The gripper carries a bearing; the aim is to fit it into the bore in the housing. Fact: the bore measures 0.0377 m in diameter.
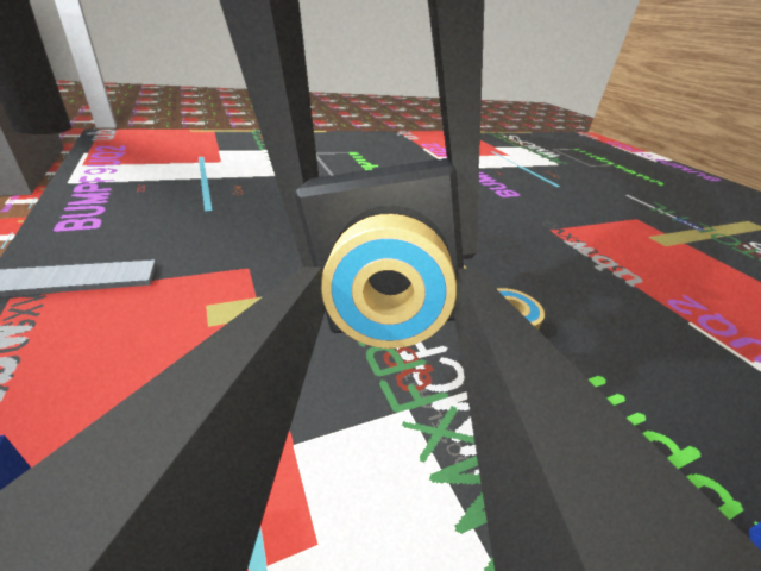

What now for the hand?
It's lined up and straight, so guide it straight in.
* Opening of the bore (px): (391, 263)
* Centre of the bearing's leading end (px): (390, 274)
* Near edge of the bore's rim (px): (397, 205)
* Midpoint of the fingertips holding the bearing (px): (389, 286)
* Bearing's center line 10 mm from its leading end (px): (388, 289)
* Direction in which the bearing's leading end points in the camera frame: [0.04, -0.46, 0.89]
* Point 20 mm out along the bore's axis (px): (388, 291)
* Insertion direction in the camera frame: [0.04, -0.46, 0.89]
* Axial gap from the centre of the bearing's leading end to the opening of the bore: 9.0 mm
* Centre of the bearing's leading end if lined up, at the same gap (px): (390, 274)
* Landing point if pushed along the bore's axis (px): (391, 263)
